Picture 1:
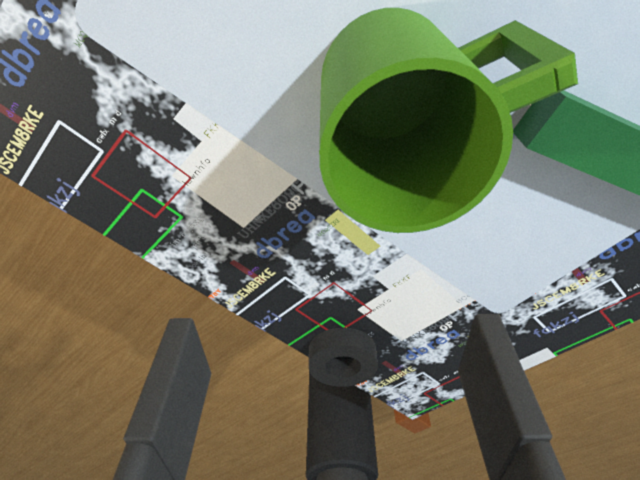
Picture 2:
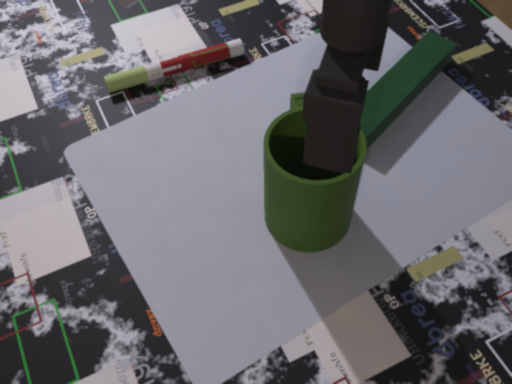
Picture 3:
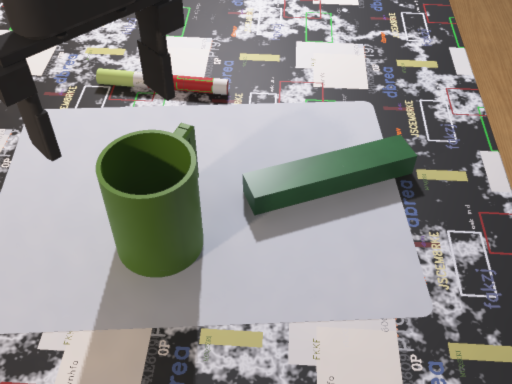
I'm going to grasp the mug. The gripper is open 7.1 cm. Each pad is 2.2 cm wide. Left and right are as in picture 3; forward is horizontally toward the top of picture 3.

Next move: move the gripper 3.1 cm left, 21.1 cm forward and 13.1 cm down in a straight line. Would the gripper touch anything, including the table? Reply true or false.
false
